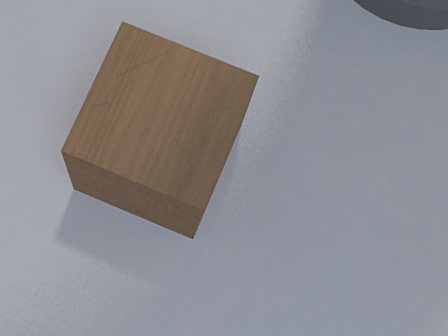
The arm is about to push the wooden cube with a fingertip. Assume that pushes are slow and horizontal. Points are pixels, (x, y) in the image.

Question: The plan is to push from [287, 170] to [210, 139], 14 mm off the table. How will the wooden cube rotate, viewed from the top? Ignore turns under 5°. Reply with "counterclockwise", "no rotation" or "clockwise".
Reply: counterclockwise
